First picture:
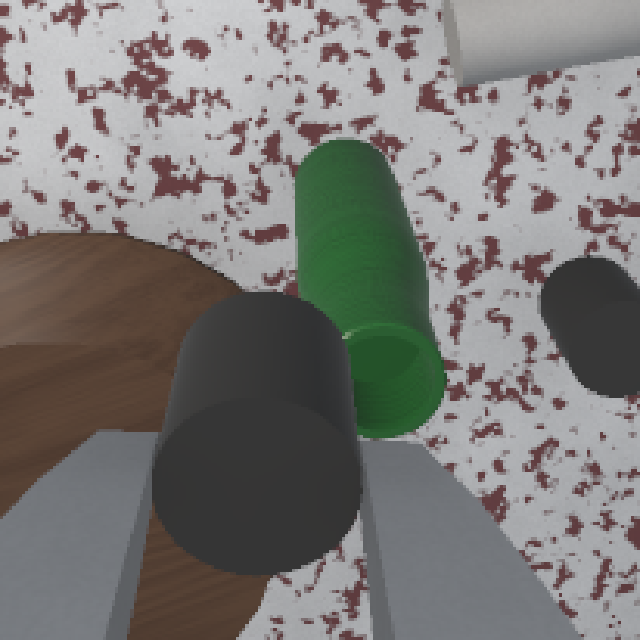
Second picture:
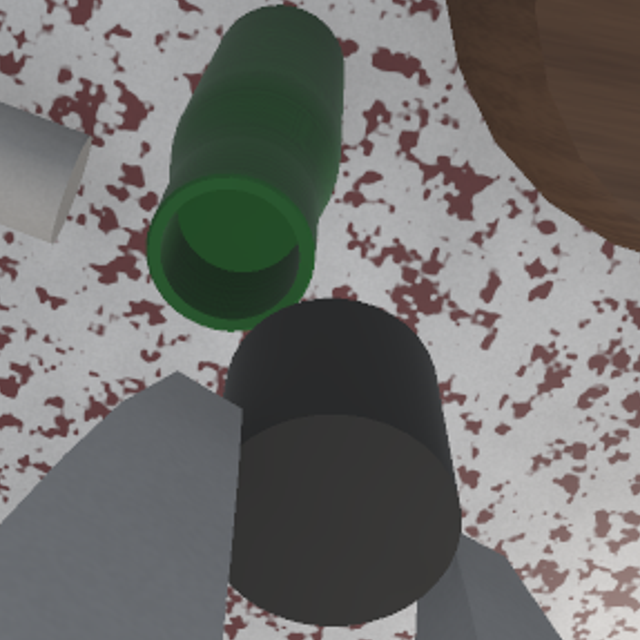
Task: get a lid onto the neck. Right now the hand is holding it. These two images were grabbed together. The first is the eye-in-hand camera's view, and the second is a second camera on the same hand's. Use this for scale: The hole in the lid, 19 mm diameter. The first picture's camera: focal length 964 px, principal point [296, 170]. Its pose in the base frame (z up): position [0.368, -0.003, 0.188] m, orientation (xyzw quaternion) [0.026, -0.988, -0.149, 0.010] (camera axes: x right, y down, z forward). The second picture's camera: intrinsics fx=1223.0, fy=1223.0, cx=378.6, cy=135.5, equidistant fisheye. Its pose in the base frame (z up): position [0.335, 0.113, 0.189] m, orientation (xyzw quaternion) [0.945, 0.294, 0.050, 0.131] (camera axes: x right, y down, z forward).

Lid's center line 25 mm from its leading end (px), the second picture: [332, 522]
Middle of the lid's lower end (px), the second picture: [331, 394]
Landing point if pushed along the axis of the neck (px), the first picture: [265, 346]
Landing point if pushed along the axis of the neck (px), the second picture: [332, 369]
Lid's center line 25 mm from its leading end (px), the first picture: [257, 485]
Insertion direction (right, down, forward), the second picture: [-0.02, -0.28, 0.96]
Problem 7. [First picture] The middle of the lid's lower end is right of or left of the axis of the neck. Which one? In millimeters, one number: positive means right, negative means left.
-16
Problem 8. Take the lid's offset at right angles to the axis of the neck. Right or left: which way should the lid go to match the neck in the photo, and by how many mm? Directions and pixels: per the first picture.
Right, 16 mm
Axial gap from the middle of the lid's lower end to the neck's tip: 6 mm
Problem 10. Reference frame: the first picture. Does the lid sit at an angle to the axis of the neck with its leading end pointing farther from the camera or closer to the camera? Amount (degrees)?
Closer, 1 deg
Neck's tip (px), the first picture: [382, 383]
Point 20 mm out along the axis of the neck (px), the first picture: [398, 467]
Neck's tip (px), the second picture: [229, 255]
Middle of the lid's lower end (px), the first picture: [264, 367]
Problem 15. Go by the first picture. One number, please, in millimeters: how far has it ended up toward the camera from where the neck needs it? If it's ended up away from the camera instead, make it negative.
+7 mm
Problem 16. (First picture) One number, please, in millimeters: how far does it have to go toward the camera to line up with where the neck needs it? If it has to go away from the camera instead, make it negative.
-7 mm
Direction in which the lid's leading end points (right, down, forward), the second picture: [-0.04, -0.26, 0.96]
